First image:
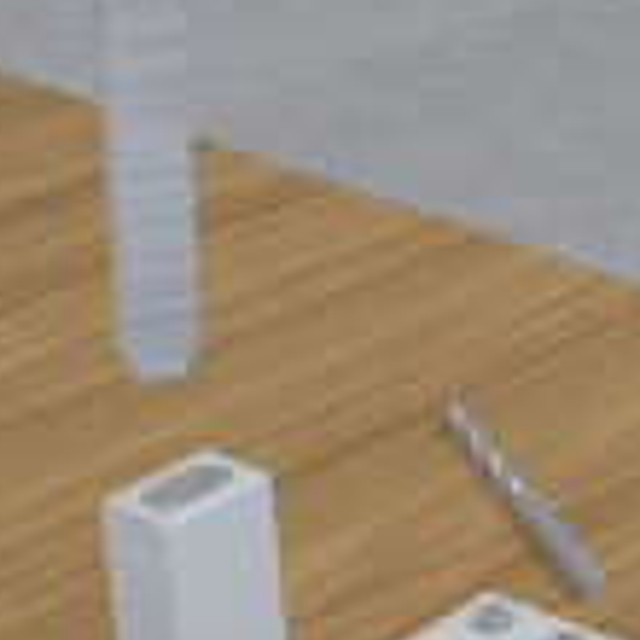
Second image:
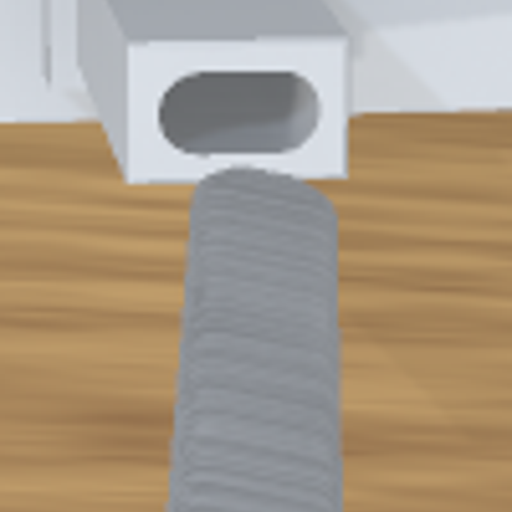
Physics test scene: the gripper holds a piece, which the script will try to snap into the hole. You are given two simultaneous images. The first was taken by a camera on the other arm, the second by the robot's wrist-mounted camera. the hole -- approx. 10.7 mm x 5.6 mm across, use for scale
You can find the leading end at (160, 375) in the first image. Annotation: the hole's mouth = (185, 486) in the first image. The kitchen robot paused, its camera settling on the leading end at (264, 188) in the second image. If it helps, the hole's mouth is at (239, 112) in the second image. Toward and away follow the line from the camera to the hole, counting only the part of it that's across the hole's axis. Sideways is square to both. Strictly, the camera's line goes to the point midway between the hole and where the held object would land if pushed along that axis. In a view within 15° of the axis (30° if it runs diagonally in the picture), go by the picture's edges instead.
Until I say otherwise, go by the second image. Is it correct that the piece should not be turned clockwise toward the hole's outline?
Yes

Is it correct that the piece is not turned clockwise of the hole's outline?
No

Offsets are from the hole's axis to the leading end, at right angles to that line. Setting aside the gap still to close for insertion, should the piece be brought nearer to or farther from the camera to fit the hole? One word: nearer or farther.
nearer

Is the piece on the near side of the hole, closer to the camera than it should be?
No

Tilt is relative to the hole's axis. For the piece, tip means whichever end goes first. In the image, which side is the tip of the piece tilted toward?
Right

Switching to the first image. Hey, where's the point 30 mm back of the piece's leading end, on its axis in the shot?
(143, 71)

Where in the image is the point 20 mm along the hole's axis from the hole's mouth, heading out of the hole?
(166, 303)

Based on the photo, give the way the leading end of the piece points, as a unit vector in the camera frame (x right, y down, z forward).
[0.03, 0.95, 0.31]

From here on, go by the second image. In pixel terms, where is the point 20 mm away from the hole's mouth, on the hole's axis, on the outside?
(283, 190)

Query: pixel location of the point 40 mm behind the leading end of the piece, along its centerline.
(257, 448)

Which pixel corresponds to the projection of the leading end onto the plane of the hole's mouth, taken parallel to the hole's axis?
(239, 142)

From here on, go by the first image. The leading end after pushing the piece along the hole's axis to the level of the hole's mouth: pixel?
(172, 480)
